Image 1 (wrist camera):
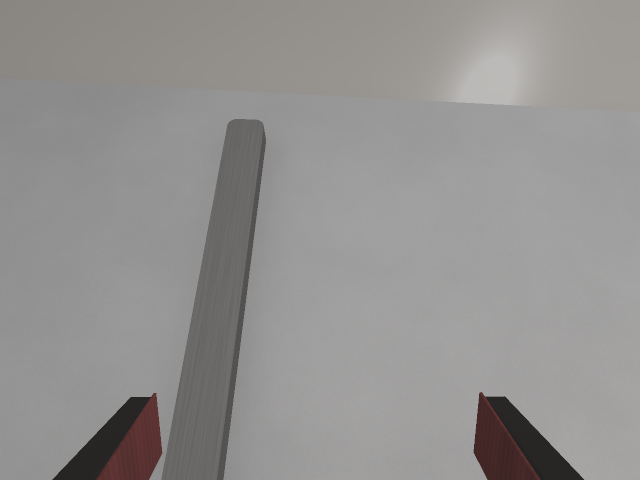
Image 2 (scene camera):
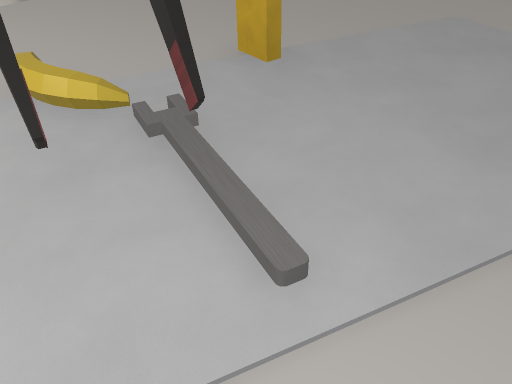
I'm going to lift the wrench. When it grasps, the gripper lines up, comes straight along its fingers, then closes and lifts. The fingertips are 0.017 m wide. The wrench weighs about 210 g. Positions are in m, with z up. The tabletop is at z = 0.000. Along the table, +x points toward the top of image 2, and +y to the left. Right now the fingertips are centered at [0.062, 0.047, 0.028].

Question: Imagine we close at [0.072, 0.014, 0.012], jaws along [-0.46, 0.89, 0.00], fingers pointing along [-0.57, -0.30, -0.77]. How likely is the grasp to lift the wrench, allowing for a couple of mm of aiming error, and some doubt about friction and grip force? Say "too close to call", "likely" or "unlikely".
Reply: likely
